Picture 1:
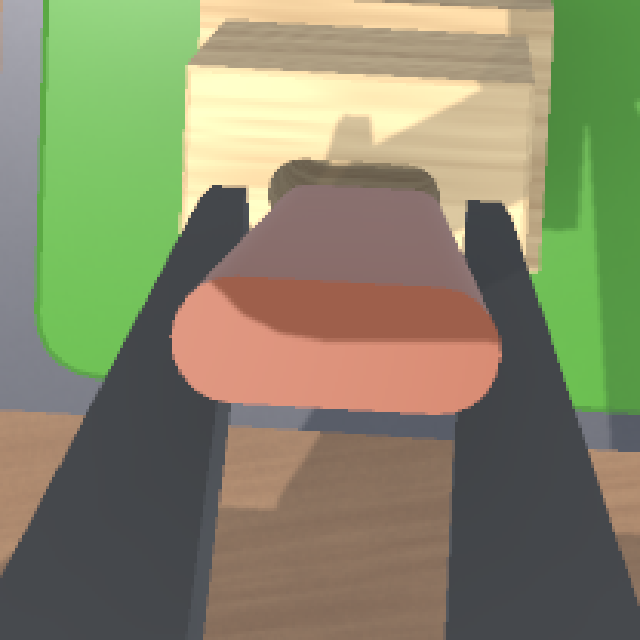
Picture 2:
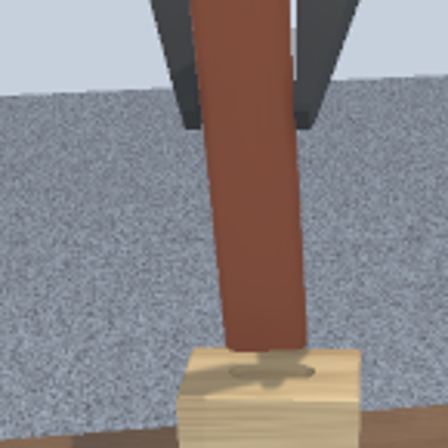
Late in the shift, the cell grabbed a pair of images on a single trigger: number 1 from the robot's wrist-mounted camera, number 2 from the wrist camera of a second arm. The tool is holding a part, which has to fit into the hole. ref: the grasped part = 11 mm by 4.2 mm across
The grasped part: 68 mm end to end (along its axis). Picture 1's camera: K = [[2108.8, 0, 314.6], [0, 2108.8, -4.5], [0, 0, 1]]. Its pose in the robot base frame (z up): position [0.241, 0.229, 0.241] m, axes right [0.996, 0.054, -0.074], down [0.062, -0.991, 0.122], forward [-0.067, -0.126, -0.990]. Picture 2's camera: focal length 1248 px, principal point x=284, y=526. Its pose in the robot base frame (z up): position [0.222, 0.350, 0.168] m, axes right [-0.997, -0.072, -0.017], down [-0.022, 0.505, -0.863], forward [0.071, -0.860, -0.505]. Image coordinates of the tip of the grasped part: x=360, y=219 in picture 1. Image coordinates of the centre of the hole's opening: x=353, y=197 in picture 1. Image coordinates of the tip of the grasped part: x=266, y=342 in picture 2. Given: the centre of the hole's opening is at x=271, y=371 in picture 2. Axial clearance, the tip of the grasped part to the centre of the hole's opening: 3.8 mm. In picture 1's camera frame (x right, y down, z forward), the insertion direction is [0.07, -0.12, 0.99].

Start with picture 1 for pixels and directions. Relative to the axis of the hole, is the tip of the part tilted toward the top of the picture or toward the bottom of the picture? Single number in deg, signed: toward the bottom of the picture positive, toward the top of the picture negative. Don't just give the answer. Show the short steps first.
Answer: Tip at x=360, y=219
50 mm back along its center line: x=345, y=293
If it were straight, that would be at x=297, y=491
The difference has a component of 193.3 px toward the top of the picture
At about 23.3 px/mm, that's 193.3 / 23.3 = 8.3 mm
Its rear end leans asin(8.3 / 50) = 10° that way, so its tip points toward the bottom of the picture
So: +10
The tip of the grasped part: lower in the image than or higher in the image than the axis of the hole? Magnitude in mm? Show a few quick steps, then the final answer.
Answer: Tip at x=360, y=219, hole at x=353, y=197
Gap along the axis ≈ 3.8 mm
Pushed straight in, it lands at x=363, y=206
Its miss has a component of 8.7 px toward the bottom of the picture
Scale that way ≈ 14.64 px/mm
Offset = 8.7 / 14.64 = 0.6 mm
So: 0.6 mm lower
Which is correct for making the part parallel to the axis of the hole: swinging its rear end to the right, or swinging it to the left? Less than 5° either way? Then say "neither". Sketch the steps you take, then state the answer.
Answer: Tip at x=360, y=219
50 mm back along its center line: x=345, y=293
If it were straight, that would be at x=297, y=491
The difference has a component of 46.8 px to the right
At about 23.98 px/mm, that's 46.8 / 23.98 = 2.0 mm
Its rear end leans asin(2.0 / 50) = 2° that way, so its tip points to the left
So: neither
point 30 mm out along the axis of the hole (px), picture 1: x=322, y=320
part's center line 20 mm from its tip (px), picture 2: x=255, y=200
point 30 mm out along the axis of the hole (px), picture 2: x=266, y=140
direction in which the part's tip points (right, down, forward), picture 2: [0.06, 0.77, 0.64]
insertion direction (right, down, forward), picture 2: [0.02, 0.86, 0.51]
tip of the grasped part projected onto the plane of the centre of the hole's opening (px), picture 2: x=267, y=369
